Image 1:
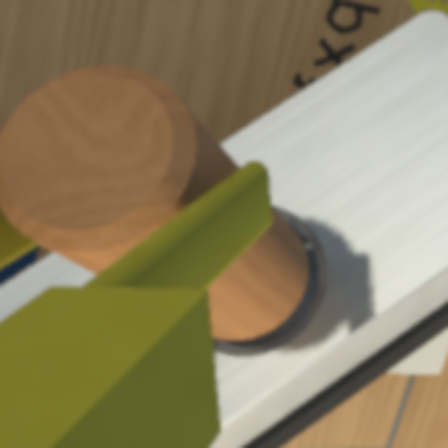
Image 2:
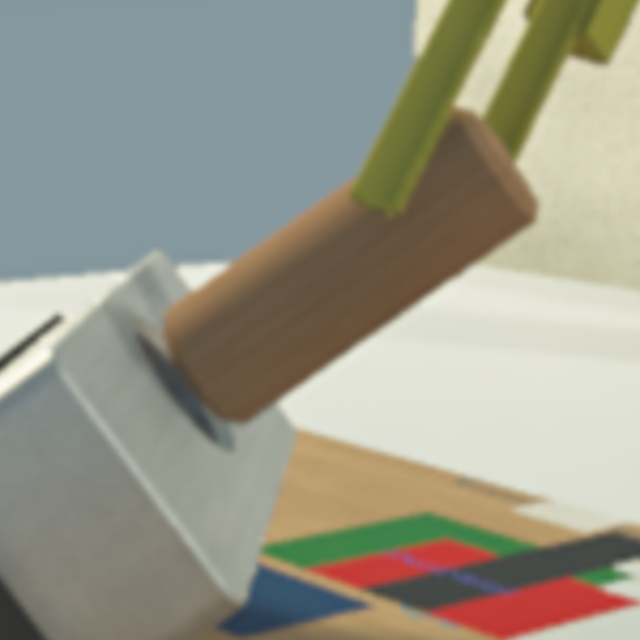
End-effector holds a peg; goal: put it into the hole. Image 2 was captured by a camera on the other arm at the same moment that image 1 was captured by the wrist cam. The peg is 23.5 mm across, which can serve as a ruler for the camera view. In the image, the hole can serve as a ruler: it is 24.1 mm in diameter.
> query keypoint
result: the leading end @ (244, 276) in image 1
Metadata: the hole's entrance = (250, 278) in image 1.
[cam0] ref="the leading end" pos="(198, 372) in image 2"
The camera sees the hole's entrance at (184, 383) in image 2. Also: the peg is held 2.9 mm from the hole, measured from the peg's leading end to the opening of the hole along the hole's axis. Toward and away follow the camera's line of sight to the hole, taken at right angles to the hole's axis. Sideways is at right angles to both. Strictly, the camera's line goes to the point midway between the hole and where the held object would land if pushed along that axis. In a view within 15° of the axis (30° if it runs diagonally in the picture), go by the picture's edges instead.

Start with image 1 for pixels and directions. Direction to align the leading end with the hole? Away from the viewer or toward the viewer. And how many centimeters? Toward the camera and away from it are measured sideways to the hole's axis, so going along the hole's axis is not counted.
0.00 cm

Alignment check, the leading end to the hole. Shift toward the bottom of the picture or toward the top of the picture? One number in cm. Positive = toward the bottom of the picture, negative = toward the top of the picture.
-0.01

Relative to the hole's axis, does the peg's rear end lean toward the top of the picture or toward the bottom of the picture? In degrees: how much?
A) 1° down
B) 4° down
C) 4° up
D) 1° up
C

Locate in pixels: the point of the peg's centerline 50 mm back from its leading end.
(132, 186)

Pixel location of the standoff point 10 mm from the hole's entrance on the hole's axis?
(230, 268)

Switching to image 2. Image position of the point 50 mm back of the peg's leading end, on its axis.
(441, 201)

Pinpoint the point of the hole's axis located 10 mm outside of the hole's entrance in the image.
(232, 347)

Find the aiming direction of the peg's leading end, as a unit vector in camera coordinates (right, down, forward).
[-0.82, 0.57, 0.03]

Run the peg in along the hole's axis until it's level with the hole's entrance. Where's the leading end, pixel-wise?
(184, 382)

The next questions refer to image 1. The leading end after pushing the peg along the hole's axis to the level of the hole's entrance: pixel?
(249, 279)
